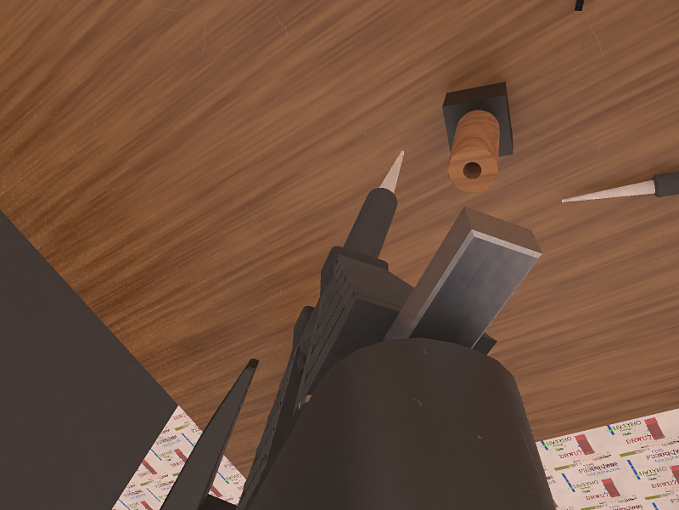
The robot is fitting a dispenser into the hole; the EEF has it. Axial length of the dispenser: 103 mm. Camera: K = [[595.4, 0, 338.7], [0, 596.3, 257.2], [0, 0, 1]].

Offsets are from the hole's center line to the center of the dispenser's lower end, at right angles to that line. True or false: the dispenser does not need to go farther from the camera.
False
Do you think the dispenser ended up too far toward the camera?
Yes
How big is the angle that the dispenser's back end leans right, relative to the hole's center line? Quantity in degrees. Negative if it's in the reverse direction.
-0.5
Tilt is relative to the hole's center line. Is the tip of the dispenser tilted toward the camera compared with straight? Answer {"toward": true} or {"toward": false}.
{"toward": true}
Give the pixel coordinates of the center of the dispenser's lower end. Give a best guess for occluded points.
(402, 152)
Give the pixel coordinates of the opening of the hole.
(472, 170)
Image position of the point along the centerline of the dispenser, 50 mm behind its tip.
(372, 224)
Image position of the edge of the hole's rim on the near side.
(474, 162)
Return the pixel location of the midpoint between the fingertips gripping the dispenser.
(339, 296)
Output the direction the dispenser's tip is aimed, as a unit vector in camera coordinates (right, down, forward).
[0.25, -0.54, 0.80]
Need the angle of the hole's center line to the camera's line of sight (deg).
23.1 degrees
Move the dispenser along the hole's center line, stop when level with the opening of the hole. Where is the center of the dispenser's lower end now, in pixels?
(403, 150)
